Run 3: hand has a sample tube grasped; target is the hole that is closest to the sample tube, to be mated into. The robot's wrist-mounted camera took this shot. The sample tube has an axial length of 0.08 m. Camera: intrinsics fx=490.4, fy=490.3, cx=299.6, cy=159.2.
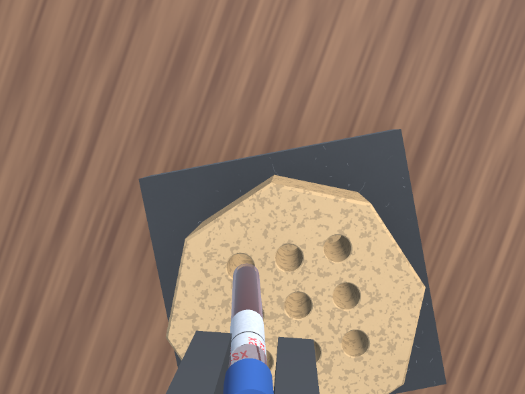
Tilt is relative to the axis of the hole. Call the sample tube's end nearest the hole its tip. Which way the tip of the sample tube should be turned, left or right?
It should be turned to the right.

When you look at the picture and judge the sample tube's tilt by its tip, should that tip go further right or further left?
The tip should go further right.

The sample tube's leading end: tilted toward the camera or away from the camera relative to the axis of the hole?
toward

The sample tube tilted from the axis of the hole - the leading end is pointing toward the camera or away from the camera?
toward

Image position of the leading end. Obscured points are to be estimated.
[246, 274]

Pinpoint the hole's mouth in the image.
[240, 267]

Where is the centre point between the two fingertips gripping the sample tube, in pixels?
[252, 366]

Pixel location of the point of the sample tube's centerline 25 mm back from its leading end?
[246, 304]

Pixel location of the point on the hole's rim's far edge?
[235, 280]

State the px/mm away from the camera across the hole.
2.5

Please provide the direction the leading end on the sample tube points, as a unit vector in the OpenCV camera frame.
[-0.12, -0.16, 0.98]

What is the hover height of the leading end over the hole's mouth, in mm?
8

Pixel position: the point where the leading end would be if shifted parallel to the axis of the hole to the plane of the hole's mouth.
[248, 269]

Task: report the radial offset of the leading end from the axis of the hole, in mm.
3
